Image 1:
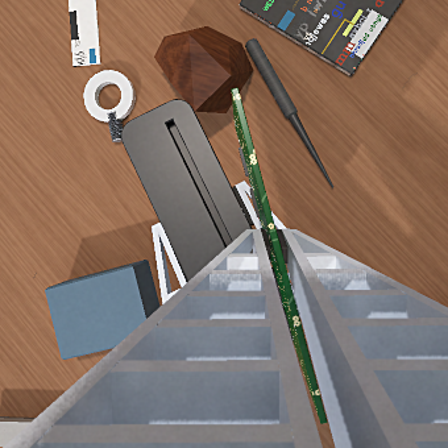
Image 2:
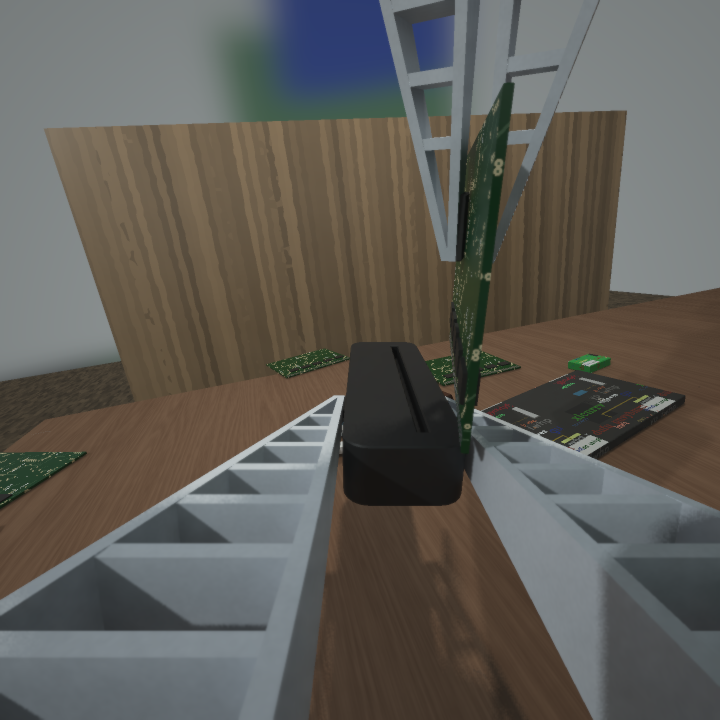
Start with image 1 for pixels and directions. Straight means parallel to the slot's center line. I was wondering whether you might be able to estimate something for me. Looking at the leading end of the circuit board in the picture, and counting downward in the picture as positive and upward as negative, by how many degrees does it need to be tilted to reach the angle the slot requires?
+4°
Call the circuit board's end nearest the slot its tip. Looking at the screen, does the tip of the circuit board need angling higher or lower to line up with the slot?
Lower
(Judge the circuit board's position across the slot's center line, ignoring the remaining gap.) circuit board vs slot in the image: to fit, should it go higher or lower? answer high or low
high
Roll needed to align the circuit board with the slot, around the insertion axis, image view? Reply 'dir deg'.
ccw 11
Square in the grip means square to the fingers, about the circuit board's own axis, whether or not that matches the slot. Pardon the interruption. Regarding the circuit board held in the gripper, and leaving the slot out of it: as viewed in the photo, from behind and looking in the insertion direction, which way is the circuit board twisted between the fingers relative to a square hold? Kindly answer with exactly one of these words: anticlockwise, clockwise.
anticlockwise
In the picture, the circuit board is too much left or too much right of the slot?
Too much right
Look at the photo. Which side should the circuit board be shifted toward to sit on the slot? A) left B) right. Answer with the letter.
A
